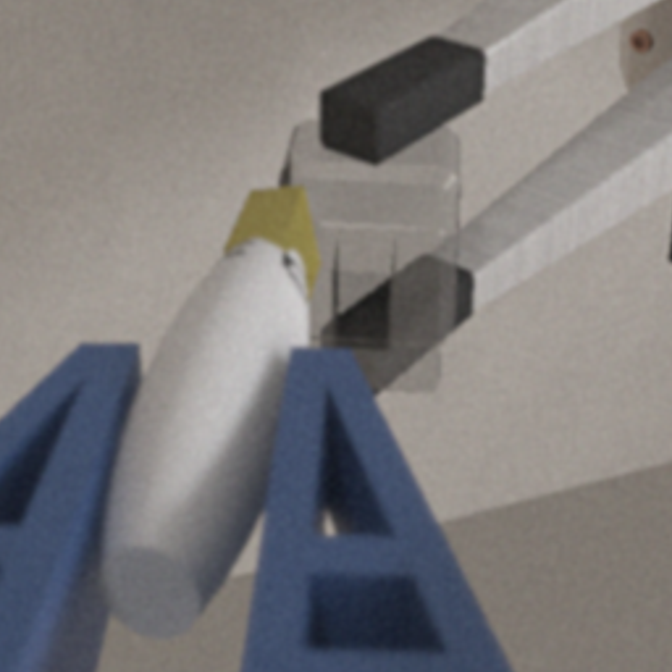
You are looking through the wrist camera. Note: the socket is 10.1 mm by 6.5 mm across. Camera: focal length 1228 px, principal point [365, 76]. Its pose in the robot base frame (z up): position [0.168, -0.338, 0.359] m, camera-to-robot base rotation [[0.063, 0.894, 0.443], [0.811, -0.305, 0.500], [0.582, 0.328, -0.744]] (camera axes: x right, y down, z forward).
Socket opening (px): [360, 311]
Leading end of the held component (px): [286, 225]
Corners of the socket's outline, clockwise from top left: [331, 270], [391, 273], [389, 350], [331, 347]
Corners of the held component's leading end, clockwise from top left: [251, 189], [304, 184], [320, 261], [268, 265]
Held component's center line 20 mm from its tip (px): [244, 338]
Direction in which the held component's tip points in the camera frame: [0.13, -0.39, 0.91]
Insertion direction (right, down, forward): [0.07, -0.39, 0.92]
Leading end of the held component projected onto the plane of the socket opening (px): [289, 212]
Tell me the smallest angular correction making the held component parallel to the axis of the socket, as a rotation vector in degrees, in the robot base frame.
[-3, 0, 0]
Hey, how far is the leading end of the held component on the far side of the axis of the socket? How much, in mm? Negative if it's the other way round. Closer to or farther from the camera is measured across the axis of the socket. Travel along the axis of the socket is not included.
-10.4
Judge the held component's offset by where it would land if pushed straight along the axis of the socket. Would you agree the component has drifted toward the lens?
Yes
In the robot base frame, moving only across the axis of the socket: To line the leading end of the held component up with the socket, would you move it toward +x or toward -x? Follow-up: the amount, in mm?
12.4 mm +x
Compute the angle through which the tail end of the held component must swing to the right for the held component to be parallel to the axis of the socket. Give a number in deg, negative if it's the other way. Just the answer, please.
3
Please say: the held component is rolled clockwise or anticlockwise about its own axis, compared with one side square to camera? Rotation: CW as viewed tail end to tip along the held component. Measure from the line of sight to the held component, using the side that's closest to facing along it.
Anticlockwise
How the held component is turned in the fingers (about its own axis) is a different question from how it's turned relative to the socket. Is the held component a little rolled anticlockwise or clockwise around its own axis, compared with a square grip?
Anticlockwise
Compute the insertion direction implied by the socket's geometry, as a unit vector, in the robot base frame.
[0.06, 0.64, -0.77]
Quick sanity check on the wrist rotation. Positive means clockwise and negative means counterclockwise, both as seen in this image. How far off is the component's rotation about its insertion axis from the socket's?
-10°
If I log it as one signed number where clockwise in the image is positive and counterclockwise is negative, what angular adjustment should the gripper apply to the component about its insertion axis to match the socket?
10°
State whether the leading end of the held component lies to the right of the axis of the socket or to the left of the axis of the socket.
Left
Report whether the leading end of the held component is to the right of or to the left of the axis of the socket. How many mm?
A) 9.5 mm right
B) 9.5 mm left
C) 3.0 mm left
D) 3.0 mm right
B
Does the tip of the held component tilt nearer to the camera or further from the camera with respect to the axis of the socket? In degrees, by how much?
1° nearer
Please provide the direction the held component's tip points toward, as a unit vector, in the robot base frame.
[0.06, 0.68, -0.73]
